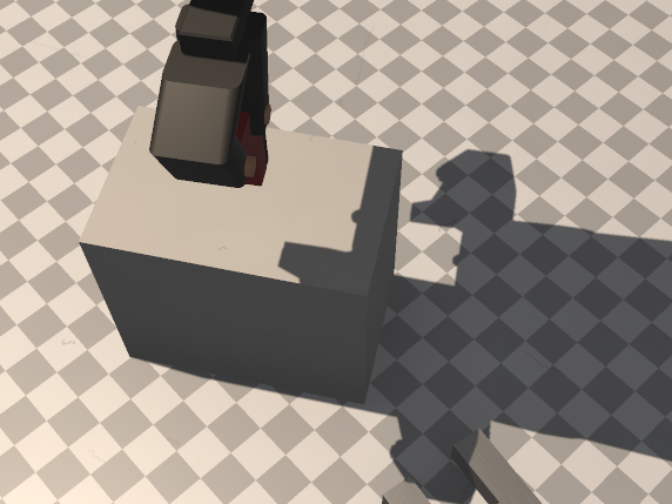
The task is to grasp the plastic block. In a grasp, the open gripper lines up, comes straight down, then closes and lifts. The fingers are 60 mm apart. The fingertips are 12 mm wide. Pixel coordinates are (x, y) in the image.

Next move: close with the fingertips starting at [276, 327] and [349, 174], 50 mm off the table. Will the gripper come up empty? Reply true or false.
false
